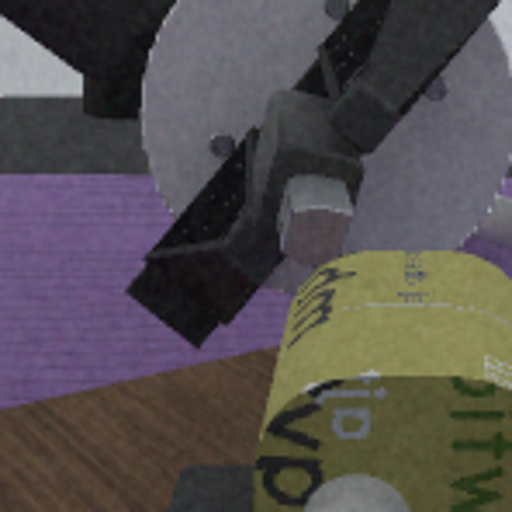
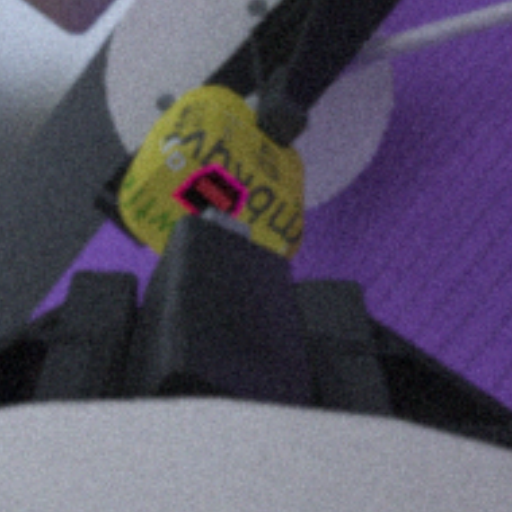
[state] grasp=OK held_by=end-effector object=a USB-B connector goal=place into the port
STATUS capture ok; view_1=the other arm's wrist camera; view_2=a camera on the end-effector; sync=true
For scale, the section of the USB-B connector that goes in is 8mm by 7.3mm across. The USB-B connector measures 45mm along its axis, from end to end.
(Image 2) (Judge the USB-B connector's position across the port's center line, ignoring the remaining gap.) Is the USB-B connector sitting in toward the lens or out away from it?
in
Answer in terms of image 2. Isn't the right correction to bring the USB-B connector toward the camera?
No
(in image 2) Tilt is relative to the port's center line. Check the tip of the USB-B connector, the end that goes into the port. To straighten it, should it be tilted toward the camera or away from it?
Toward the camera
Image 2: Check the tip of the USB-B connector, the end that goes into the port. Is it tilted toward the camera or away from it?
Away from it
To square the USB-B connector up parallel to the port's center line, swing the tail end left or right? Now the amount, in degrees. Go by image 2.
4° left
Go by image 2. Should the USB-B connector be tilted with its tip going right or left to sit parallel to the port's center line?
right
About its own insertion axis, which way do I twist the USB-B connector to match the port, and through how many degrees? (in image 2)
Clockwise, through 16 degrees.
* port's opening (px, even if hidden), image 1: (368,356)
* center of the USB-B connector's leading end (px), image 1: (316,237)
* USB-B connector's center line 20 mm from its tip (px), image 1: (306,182)
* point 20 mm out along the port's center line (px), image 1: (374,273)
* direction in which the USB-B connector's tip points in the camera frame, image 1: [0.14, 0.23, -0.96]
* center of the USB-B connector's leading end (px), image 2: (218,240)
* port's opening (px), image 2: (213,196)
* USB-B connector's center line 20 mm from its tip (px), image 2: (216,310)
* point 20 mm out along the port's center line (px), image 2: (197,258)
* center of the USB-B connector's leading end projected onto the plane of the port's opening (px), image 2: (235,159)
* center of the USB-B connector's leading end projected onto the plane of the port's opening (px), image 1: (294,341)
